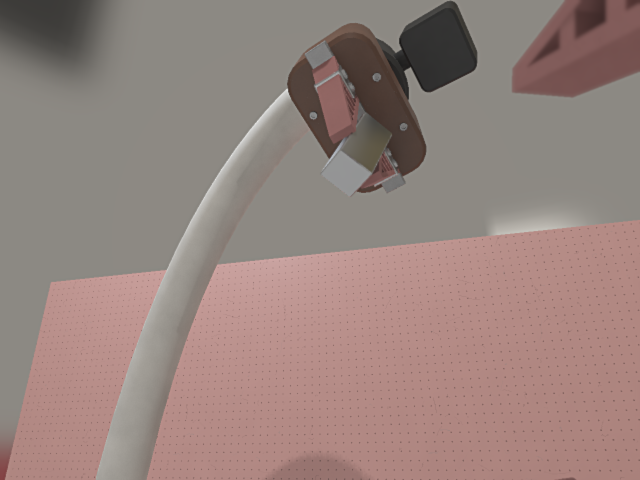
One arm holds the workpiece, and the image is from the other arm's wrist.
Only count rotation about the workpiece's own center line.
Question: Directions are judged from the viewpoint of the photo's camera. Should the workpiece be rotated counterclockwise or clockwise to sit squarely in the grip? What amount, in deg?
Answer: 23° clockwise
